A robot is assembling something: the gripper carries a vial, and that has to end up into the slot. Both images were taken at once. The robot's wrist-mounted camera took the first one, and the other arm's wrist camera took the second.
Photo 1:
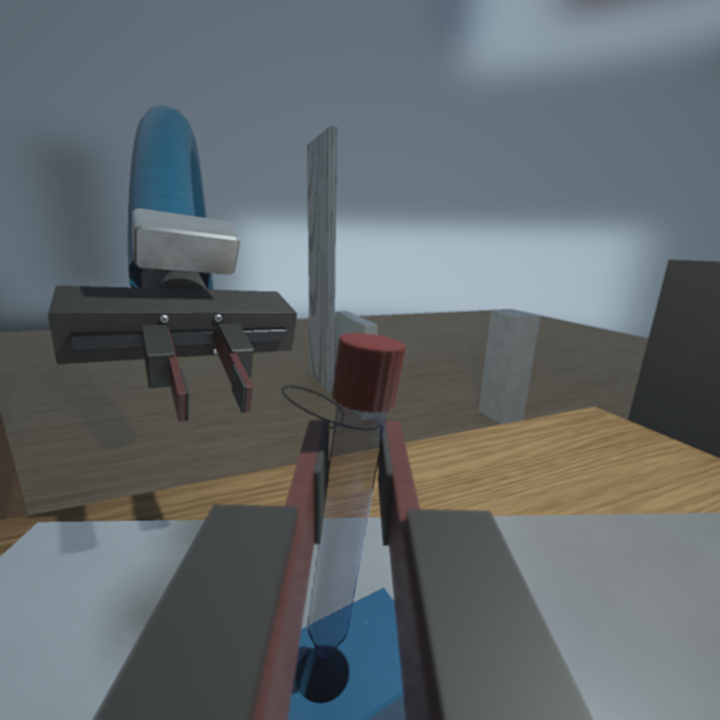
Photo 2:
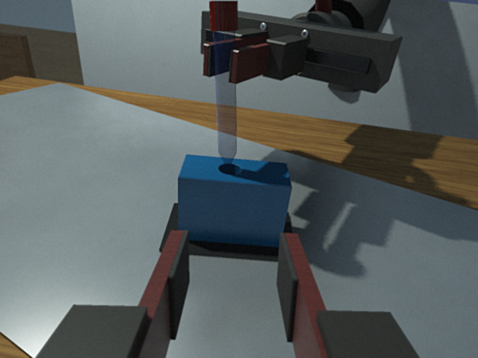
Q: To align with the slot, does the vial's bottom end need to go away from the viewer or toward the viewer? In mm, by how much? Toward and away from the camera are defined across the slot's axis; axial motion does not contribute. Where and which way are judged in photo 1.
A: toward, 3.0 mm

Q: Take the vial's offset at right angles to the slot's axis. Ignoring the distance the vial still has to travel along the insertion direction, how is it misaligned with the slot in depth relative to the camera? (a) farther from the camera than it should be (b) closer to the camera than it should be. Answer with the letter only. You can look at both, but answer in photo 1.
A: a
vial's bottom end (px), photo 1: [323, 653]
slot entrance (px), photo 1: [322, 671]
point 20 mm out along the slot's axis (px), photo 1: [322, 621]
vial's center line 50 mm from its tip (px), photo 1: [344, 518]
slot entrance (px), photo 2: [230, 168]
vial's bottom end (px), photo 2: [228, 166]
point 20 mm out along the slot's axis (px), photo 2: [232, 142]
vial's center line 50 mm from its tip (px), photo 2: [225, 92]
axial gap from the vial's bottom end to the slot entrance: 3.2 mm
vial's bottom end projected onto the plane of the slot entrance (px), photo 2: [227, 170]
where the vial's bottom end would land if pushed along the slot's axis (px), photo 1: [323, 661]
